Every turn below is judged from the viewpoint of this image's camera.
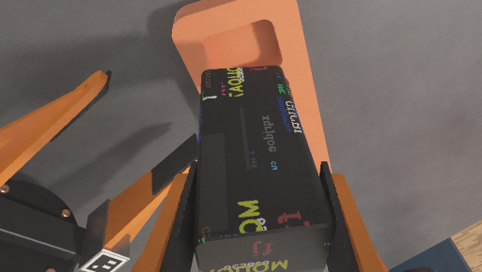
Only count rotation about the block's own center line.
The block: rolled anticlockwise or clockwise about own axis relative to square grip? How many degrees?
1° clockwise
